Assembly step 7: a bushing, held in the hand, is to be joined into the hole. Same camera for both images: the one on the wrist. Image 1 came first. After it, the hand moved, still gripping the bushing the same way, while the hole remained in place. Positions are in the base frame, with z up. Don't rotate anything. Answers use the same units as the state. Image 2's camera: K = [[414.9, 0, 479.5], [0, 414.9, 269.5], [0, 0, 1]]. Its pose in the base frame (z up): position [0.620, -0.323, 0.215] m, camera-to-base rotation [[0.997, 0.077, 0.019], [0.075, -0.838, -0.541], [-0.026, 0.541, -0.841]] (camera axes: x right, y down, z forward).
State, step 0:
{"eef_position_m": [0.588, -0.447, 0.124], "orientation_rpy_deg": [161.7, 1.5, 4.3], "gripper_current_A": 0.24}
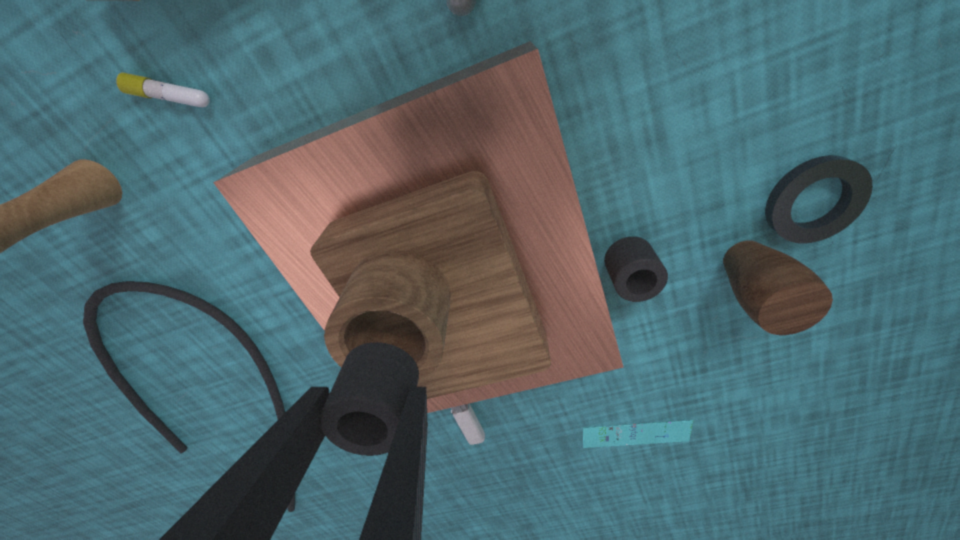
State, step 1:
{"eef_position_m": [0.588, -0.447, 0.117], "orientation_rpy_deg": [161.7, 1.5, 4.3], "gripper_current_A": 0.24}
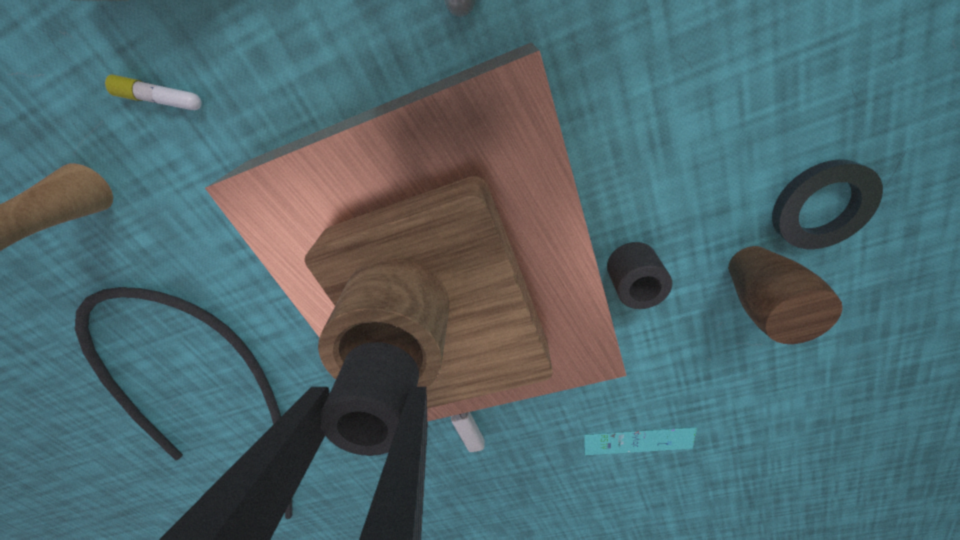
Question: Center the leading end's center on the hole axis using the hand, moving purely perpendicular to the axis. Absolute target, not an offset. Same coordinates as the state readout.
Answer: [0.587, -0.443, 0.117]

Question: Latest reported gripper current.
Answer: 0.24 A

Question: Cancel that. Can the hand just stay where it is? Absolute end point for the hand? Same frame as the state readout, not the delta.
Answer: [0.588, -0.447, 0.117]

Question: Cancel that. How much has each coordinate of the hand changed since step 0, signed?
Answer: [0.000, 0.000, -0.007]
